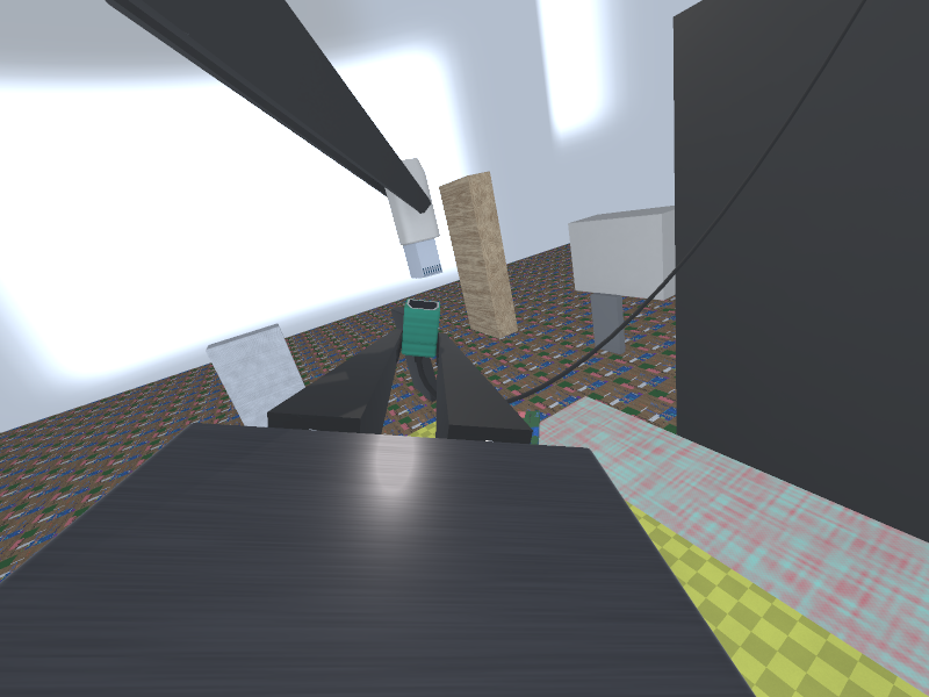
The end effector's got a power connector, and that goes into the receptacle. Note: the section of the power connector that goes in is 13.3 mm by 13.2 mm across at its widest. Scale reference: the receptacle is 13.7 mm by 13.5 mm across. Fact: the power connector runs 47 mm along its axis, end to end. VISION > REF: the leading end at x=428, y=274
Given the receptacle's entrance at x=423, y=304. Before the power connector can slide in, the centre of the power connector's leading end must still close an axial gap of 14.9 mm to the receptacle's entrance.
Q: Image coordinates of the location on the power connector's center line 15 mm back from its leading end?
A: x=420, y=241
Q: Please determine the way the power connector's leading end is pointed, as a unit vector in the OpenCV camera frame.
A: [0.22, 0.93, 0.30]
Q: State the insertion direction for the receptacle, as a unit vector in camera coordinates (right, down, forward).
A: [-0.13, 0.92, 0.37]
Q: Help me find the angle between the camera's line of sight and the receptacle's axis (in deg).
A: 74°
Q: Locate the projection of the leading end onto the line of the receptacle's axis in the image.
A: x=425, y=273
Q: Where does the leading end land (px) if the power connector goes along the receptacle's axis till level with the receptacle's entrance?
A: x=425, y=306
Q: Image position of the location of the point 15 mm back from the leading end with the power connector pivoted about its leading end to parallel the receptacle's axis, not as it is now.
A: x=431, y=241
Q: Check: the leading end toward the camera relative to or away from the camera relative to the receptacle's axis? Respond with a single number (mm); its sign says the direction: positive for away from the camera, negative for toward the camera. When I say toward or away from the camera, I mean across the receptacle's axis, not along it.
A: -2.0
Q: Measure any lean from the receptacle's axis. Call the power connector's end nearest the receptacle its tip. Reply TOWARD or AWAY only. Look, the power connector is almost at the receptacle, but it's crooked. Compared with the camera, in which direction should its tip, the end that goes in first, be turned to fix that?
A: AWAY
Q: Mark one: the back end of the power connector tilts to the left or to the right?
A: left
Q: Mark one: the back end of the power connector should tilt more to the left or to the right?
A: right
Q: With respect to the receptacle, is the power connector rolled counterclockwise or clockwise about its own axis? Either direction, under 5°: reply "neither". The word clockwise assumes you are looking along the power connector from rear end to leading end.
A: counterclockwise
